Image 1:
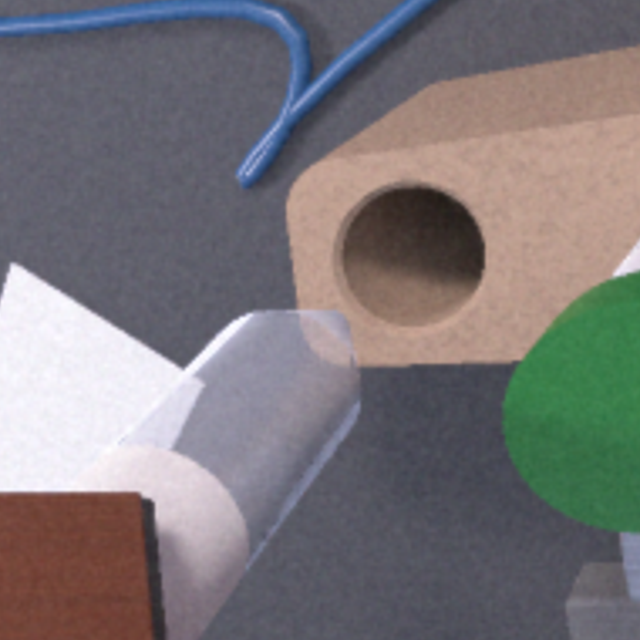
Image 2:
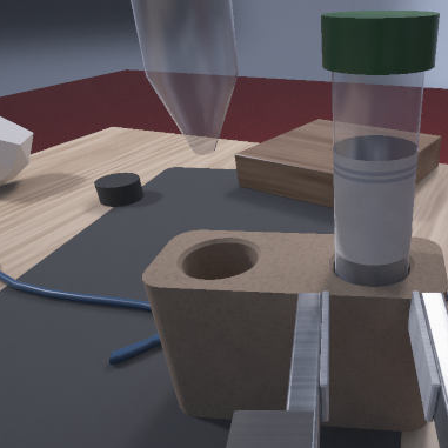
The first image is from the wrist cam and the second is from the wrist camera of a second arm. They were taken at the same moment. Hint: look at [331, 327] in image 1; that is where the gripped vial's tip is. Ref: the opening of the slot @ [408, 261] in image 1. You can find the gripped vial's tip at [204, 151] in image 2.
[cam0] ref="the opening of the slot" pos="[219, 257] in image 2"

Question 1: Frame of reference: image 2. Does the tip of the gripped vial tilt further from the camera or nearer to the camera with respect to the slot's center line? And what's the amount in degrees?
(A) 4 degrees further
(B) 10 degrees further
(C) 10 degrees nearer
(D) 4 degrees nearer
A
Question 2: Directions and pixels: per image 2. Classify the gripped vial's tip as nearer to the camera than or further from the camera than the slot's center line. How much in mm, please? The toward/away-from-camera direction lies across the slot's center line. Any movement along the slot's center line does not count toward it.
further, 0.9 mm
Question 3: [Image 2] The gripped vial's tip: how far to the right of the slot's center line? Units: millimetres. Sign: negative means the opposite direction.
1.0
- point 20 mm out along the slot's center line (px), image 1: [367, 298]
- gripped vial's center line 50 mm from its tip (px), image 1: [208, 471]
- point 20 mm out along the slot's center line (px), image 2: [210, 204]
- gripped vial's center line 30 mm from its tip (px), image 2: [188, 43]
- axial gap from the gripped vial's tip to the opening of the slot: 37.4 mm
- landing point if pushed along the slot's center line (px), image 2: [222, 255]
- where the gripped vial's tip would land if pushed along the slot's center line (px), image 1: [411, 254]
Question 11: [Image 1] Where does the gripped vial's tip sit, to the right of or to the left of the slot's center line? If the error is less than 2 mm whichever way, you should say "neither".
neither
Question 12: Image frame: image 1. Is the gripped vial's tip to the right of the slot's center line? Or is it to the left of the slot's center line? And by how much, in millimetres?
right, 0.2 mm
